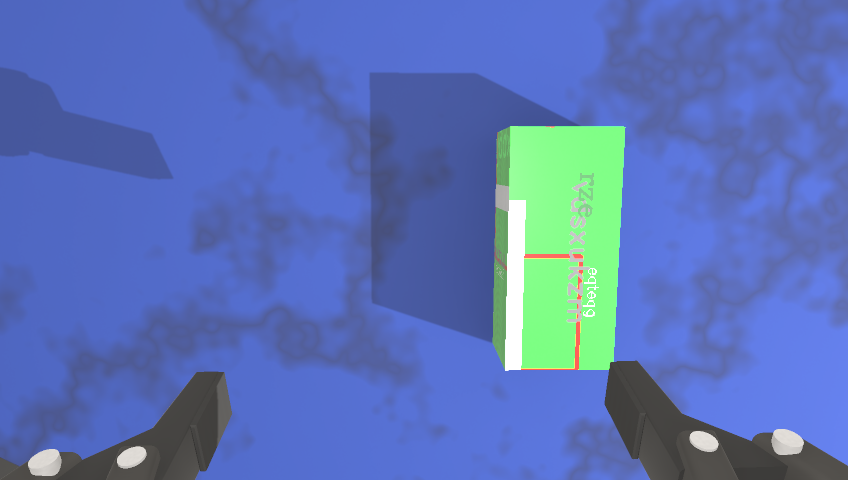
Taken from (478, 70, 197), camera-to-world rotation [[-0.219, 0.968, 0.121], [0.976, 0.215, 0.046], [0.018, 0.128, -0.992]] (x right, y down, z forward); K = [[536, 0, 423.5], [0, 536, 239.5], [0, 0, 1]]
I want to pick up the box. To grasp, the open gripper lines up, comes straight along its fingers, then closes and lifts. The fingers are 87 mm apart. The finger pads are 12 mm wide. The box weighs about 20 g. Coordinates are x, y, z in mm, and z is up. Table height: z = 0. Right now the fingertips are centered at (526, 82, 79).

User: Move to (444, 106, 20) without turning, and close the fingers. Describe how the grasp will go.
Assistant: The fingers miss it, and close on air.

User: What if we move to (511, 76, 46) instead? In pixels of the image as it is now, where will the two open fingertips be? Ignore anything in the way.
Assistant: (256, 293) and (559, 286)

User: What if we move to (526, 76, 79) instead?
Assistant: (205, 387) and (584, 378)

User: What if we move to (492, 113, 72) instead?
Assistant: (396, 274) and (761, 265)

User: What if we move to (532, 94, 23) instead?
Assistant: (321, 346) and (579, 340)

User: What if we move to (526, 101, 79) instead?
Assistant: (314, 410) and (688, 400)

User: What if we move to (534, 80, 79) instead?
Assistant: (214, 423) and (589, 413)

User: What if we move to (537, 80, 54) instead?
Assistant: (248, 391) and (560, 383)
